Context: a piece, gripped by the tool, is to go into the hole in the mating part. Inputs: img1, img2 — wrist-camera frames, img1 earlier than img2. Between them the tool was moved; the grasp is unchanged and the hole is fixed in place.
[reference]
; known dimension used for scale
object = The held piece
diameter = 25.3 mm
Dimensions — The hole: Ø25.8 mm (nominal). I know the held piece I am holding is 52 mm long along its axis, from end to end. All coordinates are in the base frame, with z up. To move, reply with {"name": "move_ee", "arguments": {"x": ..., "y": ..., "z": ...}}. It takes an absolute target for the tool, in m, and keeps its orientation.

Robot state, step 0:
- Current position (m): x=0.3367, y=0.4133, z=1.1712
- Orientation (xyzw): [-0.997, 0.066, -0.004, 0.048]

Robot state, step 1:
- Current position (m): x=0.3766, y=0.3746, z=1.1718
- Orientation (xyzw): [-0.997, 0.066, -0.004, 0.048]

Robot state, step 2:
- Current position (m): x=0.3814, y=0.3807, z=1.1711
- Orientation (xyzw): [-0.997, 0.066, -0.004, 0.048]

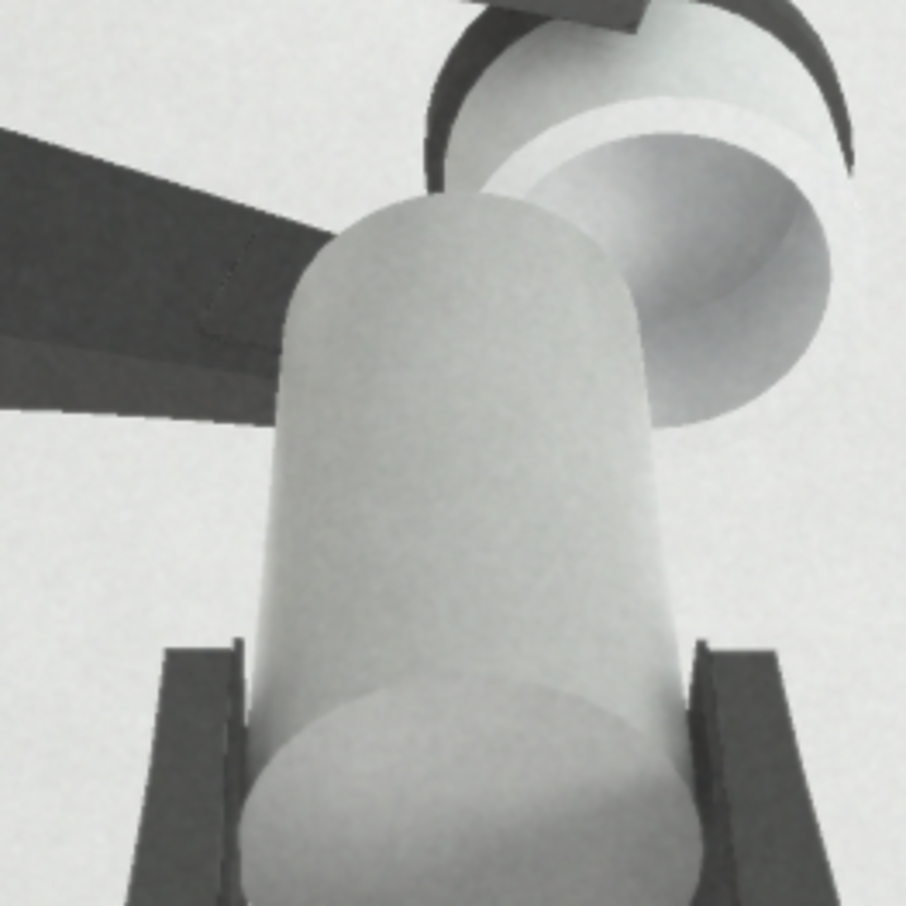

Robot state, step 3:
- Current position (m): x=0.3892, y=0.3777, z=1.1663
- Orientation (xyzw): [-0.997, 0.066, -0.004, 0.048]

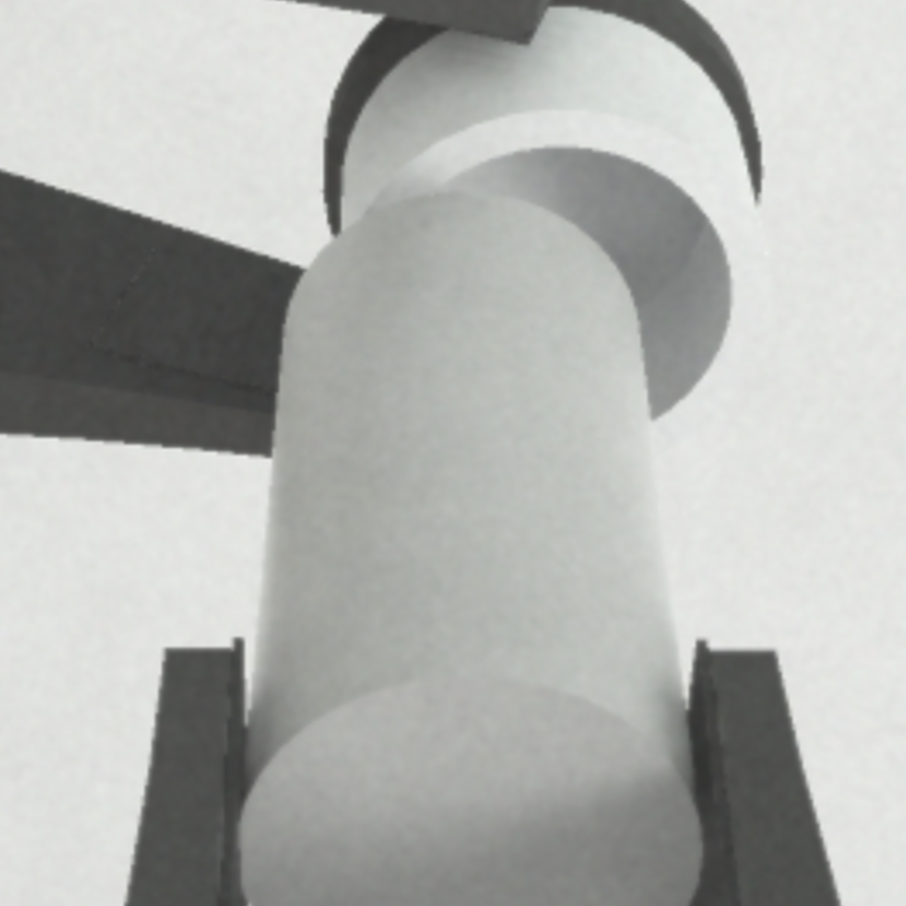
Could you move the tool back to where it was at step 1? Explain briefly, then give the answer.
Now at x=0.3892, y=0.3777, z=1.1663
Move by x=-0.0126, y=-0.0031, z=0.0055
x: 0.3892 - 0.0126 = 0.3766
y: 0.3777 - 0.0031 = 0.3746
z: 1.1663 + 0.0055 = 1.1718
=> {"name": "move_ee", "arguments": {"x": 0.3766, "y": 0.3746, "z": 1.1718}}
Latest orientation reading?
[-0.997, 0.066, -0.004, 0.048]
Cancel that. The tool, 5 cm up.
{"name": "move_ee", "arguments": {"x": 0.3892, "y": 0.3777, "z": 1.2163}}
